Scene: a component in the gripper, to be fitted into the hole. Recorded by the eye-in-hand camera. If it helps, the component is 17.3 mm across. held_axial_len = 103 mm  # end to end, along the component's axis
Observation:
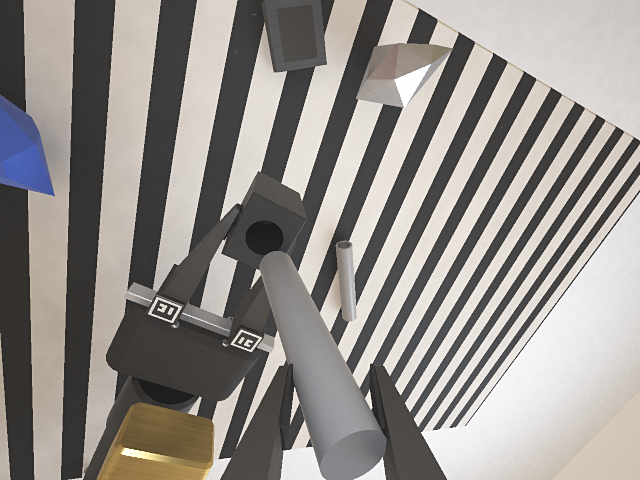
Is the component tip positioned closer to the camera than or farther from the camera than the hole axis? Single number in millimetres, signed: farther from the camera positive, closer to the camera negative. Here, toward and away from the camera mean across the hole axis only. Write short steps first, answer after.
Tip at (276, 266), hole at (264, 238)
Gap along the axis ≈ 6.6 mm
Pushed straight in, it lands at (275, 260)
Its miss has a component of 21.9 px farther from the camera
Scale that way ≈ 1.7 px/mm
Offset = 21.9 / 1.7 = 12.9 mm
Answer: 12.9
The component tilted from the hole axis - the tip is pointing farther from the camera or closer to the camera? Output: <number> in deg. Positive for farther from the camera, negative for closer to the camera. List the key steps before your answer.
If it were straight, the component would be seen about 28° from end-on
It's seen about 28° from end-on
Its rear end leans 28 - 28 = 0°
Answer: 0
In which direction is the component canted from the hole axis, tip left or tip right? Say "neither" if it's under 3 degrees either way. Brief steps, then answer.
Tip at (276, 266)
50 mm back along its center line: (299, 323)
If it were straight, that would be at (277, 327)
The difference has a component of 22.3 px right
At about 2.62 px/mm, that's 22.3 / 2.62 = 8.5 mm
Its rear end leans asin(8.5 / 50) = 10° that way, so its tip points left
Answer: left
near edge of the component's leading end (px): (276, 250)
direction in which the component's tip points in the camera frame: [-0.30, -0.37, 0.88]
